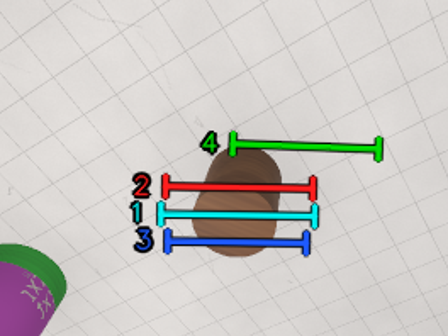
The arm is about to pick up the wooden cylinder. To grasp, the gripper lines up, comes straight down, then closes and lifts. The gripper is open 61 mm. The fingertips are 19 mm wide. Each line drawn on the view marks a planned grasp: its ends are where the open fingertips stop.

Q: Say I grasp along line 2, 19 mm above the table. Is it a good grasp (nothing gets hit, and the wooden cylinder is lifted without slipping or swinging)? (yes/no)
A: yes
